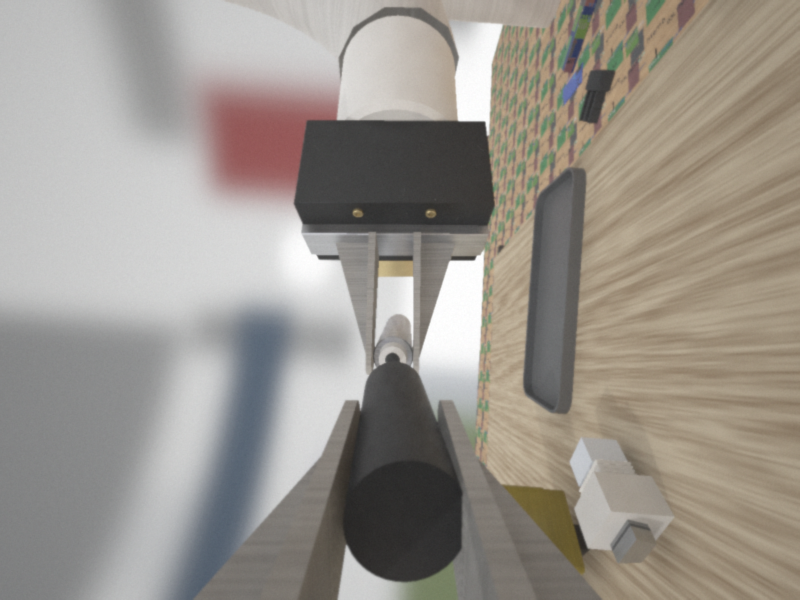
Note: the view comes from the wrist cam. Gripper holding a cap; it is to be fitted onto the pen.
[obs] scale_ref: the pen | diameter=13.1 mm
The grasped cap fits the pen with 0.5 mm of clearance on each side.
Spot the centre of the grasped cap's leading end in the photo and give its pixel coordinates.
[394, 390]

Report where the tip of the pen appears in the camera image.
[392, 362]

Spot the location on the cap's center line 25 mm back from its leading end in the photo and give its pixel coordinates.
[397, 425]

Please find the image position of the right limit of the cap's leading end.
[423, 389]

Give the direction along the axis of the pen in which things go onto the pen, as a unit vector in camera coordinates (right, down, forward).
[0.01, -0.06, 1.00]

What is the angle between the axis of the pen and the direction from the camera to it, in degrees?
13

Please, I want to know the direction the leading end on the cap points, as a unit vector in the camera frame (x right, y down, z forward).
[-0.06, -0.06, 1.00]

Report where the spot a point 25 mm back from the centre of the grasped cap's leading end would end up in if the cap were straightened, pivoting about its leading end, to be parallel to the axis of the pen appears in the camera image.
[389, 425]

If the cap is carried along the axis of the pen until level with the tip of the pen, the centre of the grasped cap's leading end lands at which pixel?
[398, 353]

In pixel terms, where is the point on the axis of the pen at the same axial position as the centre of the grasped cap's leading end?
[384, 403]

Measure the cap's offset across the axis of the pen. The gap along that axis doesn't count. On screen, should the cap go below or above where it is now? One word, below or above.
below

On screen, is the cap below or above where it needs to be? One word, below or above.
above
